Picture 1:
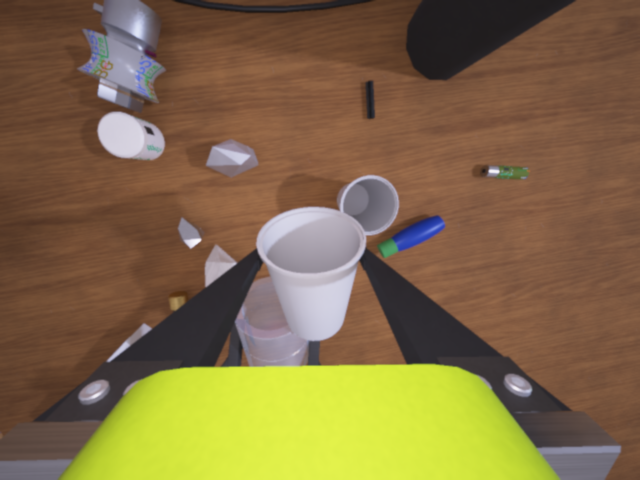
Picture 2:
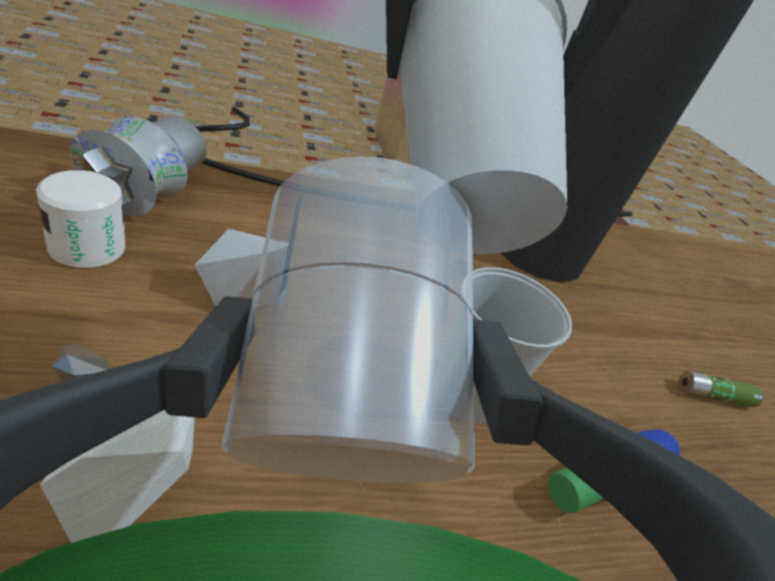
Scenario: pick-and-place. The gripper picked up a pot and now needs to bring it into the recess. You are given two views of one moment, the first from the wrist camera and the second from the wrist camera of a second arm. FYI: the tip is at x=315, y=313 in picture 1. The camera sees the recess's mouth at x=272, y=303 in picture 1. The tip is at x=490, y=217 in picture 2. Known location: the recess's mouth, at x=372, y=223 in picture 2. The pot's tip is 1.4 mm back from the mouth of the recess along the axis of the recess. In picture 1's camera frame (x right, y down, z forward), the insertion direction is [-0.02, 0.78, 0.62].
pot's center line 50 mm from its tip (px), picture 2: x=480, y=79
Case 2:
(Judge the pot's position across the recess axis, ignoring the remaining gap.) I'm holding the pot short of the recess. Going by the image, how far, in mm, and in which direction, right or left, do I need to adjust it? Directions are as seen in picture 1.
28 mm, left
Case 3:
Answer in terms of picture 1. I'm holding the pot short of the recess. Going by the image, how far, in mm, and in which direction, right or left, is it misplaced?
28 mm, right
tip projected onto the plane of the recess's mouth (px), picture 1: x=315, y=315
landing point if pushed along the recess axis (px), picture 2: x=490, y=221
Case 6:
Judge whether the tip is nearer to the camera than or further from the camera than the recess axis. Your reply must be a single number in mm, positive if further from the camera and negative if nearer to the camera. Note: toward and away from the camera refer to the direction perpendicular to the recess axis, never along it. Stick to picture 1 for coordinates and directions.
-13
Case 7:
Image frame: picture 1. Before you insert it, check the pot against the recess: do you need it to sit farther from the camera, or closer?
Farther
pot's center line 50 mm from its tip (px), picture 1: x=312, y=258
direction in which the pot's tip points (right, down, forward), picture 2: [-0.03, 0.90, -0.44]
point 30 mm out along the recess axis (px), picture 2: x=380, y=139
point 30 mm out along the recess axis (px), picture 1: x=267, y=273
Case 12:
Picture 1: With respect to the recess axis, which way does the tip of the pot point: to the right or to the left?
right
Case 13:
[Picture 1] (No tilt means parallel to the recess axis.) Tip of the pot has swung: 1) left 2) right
2
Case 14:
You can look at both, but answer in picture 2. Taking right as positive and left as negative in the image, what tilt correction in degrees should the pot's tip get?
-2°
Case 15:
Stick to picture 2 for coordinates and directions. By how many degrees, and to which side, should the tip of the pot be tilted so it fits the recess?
2° to the left
